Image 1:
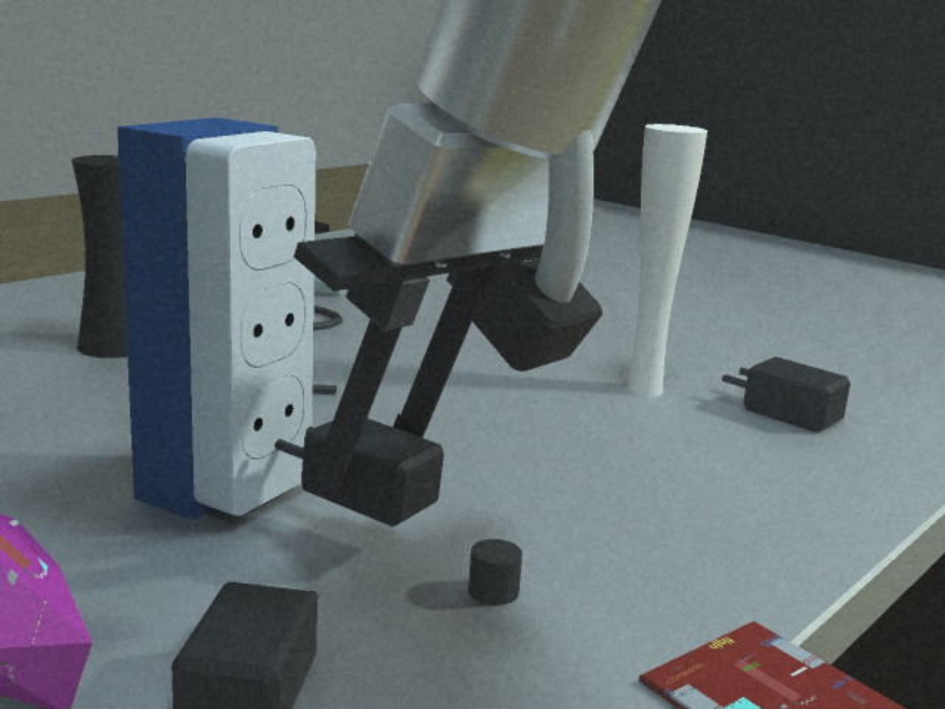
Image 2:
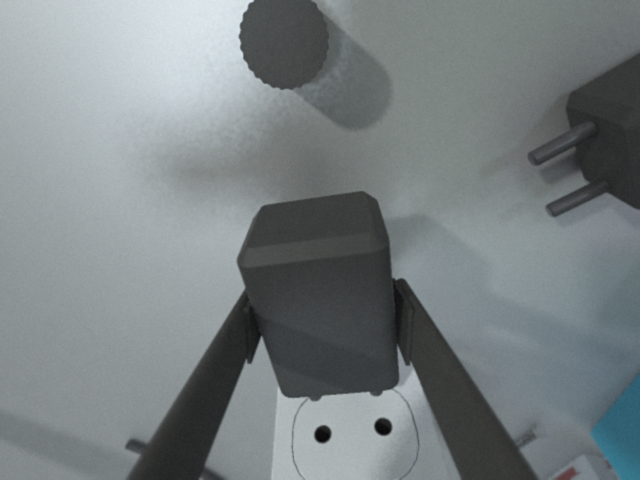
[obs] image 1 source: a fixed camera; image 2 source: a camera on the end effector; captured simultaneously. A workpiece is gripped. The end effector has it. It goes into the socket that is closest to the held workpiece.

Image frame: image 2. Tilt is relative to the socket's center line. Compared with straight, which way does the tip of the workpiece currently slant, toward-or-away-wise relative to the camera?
Toward the camera
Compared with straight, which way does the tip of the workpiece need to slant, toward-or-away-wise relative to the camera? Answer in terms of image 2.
Away from the camera
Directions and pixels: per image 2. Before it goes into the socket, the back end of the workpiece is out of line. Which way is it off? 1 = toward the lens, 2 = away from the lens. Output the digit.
2
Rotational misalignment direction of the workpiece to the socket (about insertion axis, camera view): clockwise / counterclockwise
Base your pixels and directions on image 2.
clockwise
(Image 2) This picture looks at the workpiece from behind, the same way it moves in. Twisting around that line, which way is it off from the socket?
Clockwise.
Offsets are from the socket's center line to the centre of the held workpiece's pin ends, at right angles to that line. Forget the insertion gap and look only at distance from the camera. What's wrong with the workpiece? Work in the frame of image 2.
Too far from the camera.
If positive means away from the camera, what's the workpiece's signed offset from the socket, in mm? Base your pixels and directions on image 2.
+6.3 mm
